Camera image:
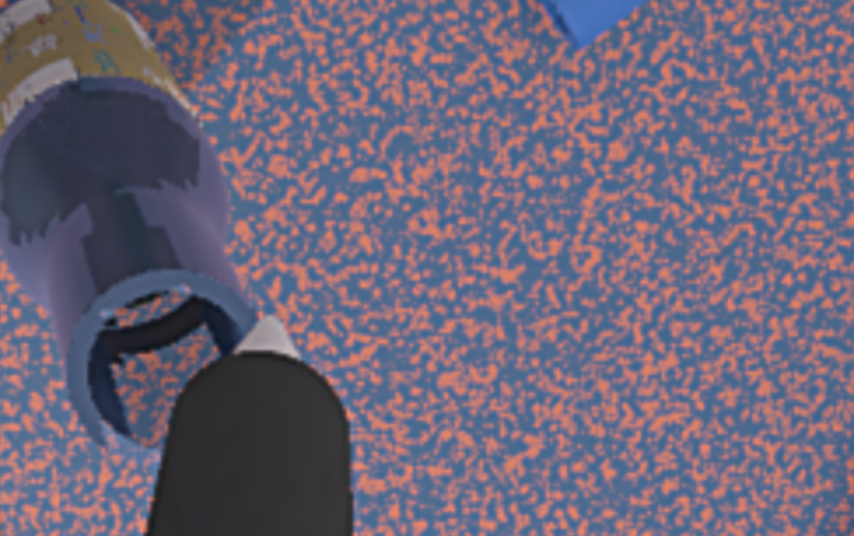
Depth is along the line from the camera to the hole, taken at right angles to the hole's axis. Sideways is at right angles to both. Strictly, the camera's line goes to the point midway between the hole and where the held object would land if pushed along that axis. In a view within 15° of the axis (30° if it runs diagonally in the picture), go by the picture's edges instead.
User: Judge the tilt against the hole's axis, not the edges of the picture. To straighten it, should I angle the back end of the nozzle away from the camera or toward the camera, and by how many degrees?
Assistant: Away from the camera, 6 degrees
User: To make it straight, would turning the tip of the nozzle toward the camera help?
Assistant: Yes
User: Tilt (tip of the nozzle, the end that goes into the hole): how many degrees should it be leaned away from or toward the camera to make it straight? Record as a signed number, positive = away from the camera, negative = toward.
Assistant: -6°
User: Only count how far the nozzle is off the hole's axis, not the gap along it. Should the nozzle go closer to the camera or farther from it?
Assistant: Farther
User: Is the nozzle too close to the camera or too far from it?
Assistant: Too close
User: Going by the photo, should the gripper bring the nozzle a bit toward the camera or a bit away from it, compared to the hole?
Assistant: A bit away from the camera, 3.1 mm.
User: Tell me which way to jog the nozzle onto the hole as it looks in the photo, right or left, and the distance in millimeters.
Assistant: Left, 9.8 millimeters
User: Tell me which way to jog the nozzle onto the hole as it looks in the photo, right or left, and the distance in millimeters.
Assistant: Left, 9.8 millimeters
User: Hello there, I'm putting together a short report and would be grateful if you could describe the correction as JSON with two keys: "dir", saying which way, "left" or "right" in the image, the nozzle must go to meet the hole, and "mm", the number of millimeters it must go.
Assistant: {"dir": "left", "mm": 9.8}
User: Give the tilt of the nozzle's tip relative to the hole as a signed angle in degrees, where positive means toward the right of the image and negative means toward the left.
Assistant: +9°
